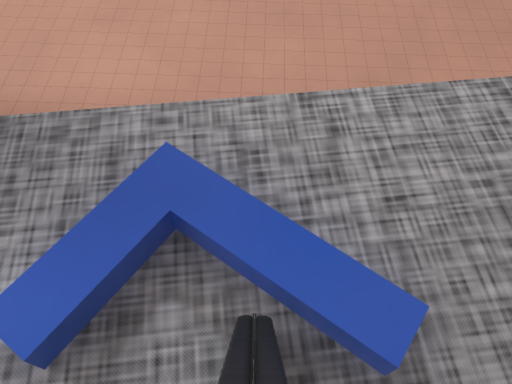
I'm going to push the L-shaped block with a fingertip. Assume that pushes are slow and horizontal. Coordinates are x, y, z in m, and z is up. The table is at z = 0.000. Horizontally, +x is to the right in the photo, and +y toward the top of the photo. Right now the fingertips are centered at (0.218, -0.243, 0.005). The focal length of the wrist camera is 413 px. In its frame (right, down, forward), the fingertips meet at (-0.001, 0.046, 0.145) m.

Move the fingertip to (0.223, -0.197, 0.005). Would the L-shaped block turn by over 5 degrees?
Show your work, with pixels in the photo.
The push goes from (254, 324) to (266, 210).
In the photo, it goes mostly up.
The center of mass is at (201, 253).
The push's line passes right of the center of mass.
Pushing up, right of the center of mass, turns it counterclockwise.
Answer: Yes.

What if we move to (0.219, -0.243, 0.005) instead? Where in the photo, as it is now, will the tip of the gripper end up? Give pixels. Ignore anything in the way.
(257, 324)
